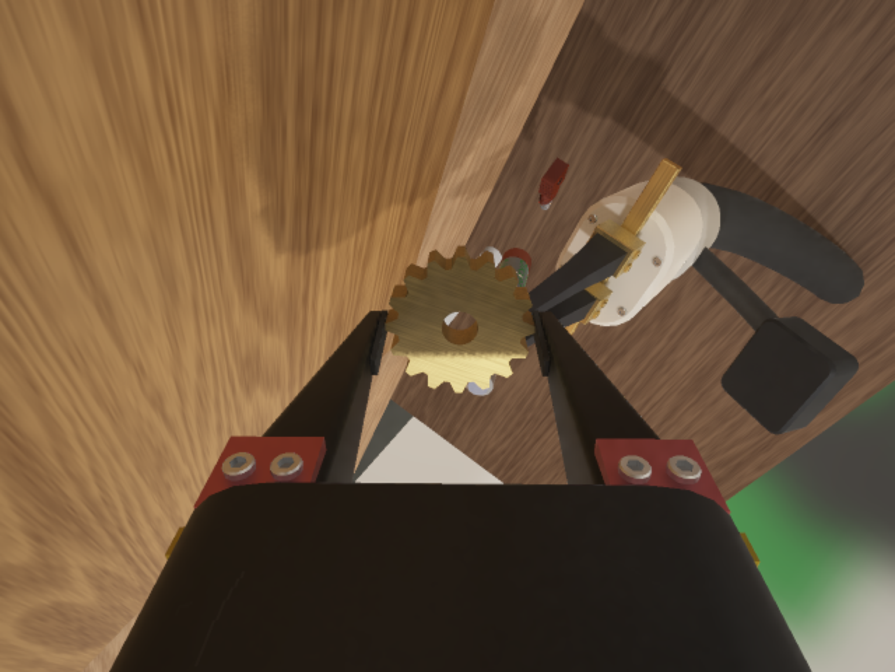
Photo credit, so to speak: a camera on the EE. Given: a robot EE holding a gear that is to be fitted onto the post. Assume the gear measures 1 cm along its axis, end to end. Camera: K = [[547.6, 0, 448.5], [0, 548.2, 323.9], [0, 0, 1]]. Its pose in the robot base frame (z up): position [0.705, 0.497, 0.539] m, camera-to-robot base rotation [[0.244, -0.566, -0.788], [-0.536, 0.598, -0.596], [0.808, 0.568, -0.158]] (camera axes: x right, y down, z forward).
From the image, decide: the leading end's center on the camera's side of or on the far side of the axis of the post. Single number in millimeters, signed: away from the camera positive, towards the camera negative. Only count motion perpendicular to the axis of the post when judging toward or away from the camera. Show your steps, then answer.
Leading end at (459, 314), post at (477, 387)
Gap along the axis ≈ 6.2 mm
Pushed straight on, it lands at (464, 303)
Its miss has a component of 74.3 px towards the camera
Scale that way ≈ 2.39 px/mm
Offset = 74.3 / 2.39 = 31.1 mm
Answer: -31.1

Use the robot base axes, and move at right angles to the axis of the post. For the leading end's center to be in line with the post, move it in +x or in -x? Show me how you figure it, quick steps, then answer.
Move right ≈ 13.2 mm, along [0.08, -0.27, 0.96]
Move away from the camera ≈ 31.1 mm, along [-0.96, 0.22, 0.15]
x: 13.2 × 0.08 + 31.1 × -0.96 = -28.8 mm
Answer: -x

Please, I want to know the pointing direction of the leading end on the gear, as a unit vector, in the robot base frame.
[-0.47, -0.80, -0.37]

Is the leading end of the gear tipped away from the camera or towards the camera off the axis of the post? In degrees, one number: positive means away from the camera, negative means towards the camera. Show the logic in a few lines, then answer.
Leading end at (459, 314)
10 mm back along its center line: (459, 328)
If it were straight, that would be at (452, 333)
The difference has a component of 6.3 px towards the camera
At about 2.77 px/mm, that's 6.3 / 2.77 = 2.3 mm
Its rear end leans asin(2.3 / 10) = 13° that way, so its leading end points away from the camera
Answer: 13

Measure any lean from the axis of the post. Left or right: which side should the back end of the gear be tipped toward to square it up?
Left

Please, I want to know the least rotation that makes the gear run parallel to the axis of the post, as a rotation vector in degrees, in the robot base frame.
[-8, -1, 14]

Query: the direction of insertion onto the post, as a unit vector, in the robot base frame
[-0.25, -0.94, -0.25]

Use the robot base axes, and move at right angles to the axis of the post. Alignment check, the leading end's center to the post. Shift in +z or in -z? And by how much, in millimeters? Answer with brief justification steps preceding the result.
Move right ≈ 13.2 mm, along [0.08, -0.27, 0.96]
Move away from the camera ≈ 31.1 mm, along [-0.96, 0.22, 0.15]
z: 13.2 × 0.96 + 31.1 × 0.15 = 17.3 mm
Answer: +z, 17.3 mm
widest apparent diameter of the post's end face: 20 px
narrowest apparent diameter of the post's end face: 15 px
